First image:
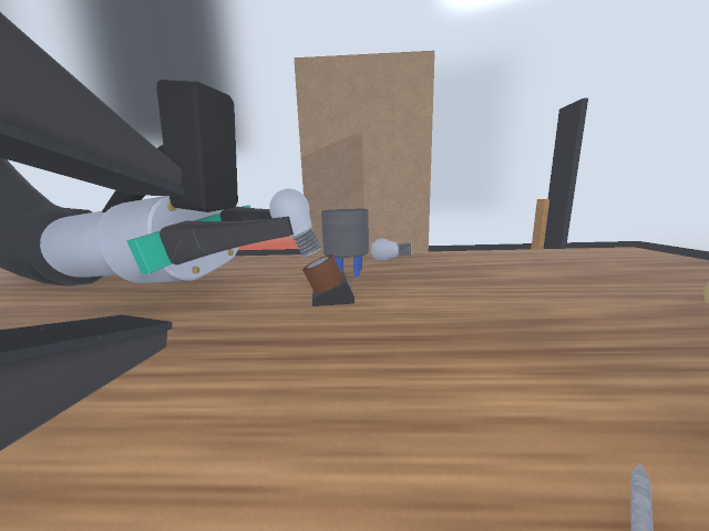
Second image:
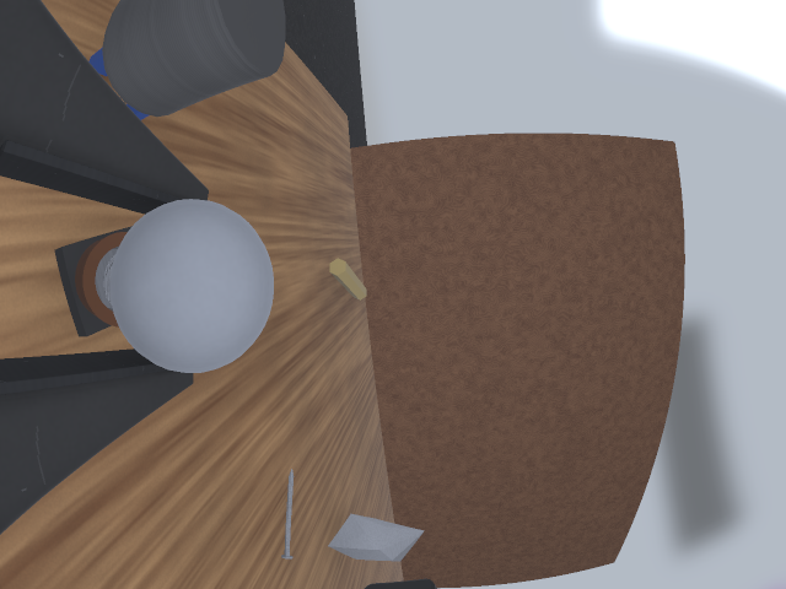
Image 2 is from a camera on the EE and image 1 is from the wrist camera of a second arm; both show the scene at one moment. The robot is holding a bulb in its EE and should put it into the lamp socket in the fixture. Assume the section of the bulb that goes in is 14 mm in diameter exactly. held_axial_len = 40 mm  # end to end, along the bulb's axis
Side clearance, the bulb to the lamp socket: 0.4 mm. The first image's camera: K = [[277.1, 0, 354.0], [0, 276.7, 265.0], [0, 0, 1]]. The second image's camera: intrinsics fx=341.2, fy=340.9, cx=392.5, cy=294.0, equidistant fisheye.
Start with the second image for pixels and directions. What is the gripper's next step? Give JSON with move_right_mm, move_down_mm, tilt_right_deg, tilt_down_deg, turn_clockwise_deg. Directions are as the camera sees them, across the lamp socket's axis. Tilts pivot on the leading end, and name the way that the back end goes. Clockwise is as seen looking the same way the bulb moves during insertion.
{"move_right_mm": 0.1, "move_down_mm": 0.0, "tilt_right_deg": 0, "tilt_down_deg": 0, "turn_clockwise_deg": 0}
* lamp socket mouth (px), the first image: (317, 262)
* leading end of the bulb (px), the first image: (312, 252)
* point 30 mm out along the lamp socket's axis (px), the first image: (294, 217)
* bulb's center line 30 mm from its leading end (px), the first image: (288, 206)
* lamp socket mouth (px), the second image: (126, 279)
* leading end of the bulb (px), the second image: (133, 280)
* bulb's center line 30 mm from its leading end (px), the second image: (196, 286)
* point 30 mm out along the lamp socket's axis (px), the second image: (176, 284)
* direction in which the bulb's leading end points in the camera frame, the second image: [-0.86, -0.06, 0.50]
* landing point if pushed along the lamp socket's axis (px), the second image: (125, 279)
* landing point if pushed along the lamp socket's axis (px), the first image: (317, 262)
